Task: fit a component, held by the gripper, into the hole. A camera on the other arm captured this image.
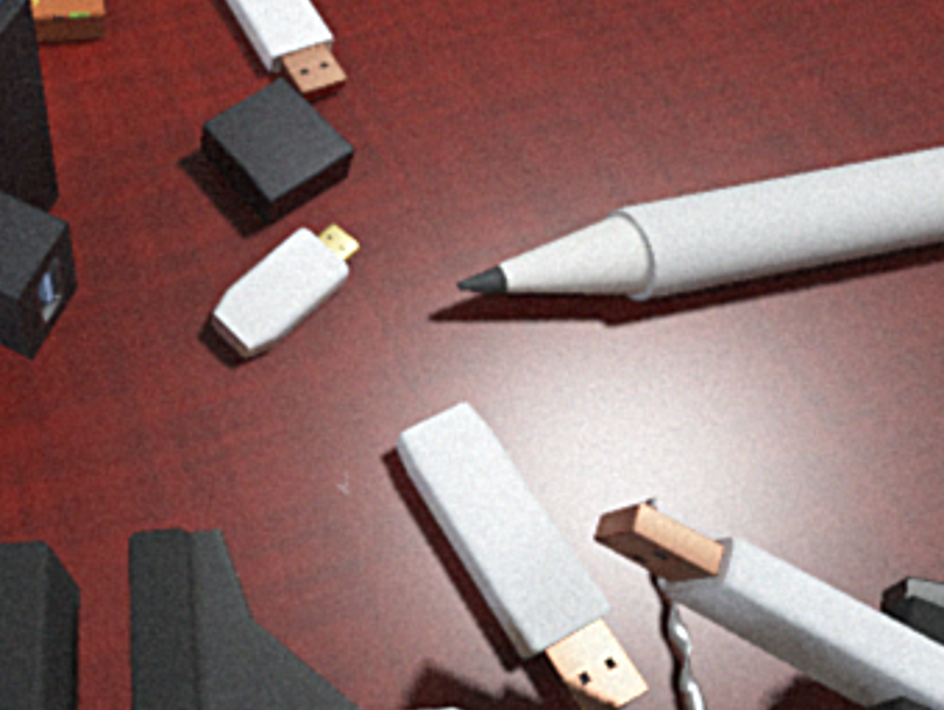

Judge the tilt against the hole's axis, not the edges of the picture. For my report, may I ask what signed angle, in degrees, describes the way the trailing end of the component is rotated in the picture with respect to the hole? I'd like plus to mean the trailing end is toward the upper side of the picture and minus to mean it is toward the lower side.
-3°

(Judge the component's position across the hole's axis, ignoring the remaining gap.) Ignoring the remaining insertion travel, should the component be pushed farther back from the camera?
No.

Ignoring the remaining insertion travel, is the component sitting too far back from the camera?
Yes.

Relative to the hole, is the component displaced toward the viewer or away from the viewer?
Away from the viewer

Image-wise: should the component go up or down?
Down

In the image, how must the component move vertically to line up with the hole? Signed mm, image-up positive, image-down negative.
-6.1 mm

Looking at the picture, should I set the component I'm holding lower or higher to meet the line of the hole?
lower

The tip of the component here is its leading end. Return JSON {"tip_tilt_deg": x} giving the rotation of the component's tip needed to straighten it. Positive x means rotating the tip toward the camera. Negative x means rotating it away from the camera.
{"tip_tilt_deg": -8}
